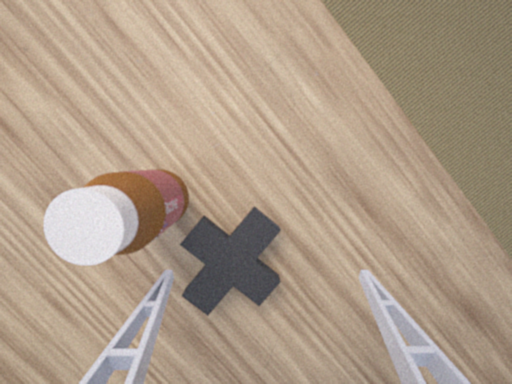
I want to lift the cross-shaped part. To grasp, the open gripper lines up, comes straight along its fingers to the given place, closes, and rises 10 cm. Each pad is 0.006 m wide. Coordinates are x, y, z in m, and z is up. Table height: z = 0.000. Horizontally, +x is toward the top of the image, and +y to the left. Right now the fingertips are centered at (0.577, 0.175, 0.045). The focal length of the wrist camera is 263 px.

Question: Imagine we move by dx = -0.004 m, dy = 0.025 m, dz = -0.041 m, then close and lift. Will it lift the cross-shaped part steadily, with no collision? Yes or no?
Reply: Yes

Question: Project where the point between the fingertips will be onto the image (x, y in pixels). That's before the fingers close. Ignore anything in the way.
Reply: (226, 254)

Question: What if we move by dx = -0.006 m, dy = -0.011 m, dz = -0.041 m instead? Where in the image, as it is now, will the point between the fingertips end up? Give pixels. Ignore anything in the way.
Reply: (279, 256)

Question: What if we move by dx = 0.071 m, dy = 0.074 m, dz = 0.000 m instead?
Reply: (113, 133)

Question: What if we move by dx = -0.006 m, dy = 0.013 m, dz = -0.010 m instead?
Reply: (243, 276)

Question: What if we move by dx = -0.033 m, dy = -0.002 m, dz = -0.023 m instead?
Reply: (268, 309)

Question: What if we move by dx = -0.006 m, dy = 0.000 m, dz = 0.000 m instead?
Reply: (267, 284)

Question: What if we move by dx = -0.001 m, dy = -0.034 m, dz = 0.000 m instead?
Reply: (333, 274)

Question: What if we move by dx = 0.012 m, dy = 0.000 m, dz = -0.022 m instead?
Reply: (264, 239)

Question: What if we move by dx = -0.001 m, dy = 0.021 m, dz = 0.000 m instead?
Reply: (227, 276)
